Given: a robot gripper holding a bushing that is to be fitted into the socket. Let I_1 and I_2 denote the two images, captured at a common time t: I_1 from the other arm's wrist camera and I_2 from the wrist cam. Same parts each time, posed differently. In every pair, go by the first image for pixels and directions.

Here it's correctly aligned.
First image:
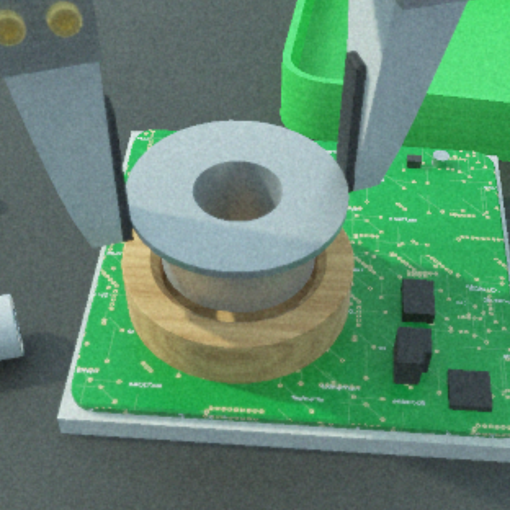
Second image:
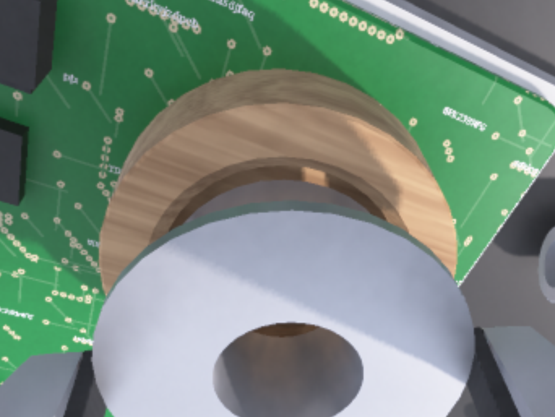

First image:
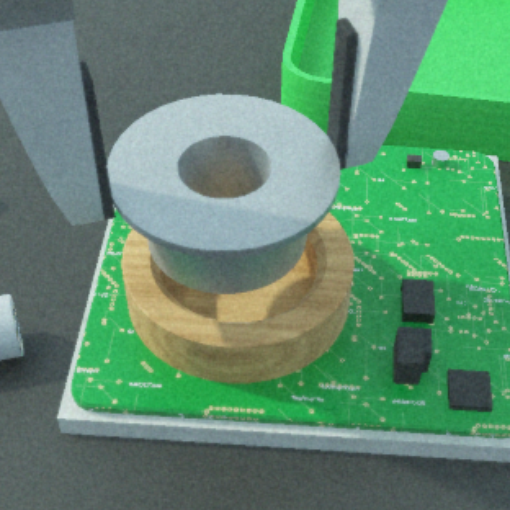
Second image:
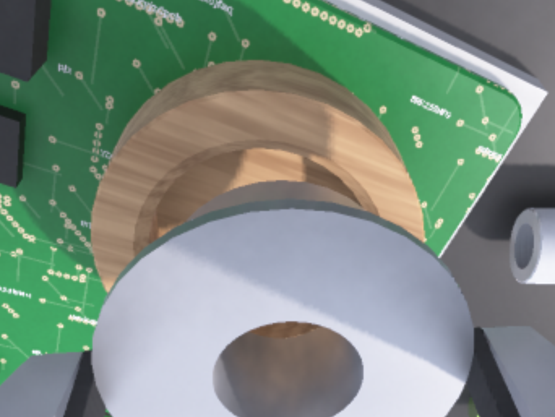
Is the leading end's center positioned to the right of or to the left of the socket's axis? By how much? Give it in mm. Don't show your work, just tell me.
left, 2.4 mm
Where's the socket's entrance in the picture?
[238, 255]
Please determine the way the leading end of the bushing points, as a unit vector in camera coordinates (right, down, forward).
[-0.04, 0.59, 0.81]
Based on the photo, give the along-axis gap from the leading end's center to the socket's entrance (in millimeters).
8.3 mm

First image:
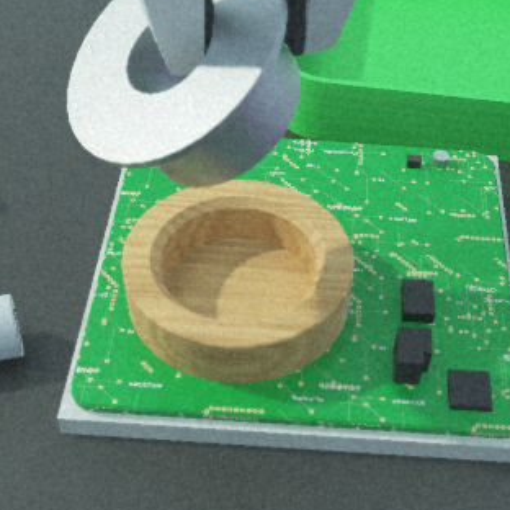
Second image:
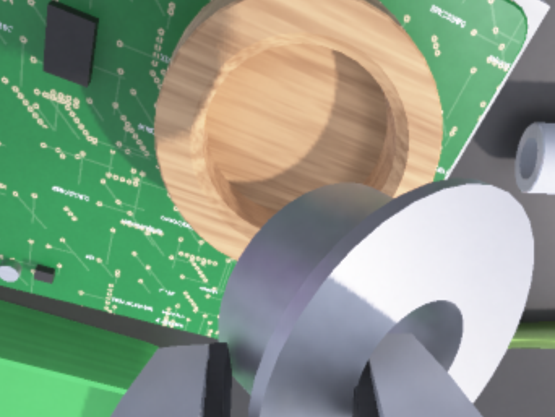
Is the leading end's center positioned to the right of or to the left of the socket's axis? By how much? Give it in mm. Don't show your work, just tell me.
left, 2.4 mm
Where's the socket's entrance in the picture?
[238, 255]
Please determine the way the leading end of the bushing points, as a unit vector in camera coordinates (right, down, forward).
[0.45, 0.33, 0.83]
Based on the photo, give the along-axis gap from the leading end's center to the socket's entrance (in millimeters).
34.4 mm
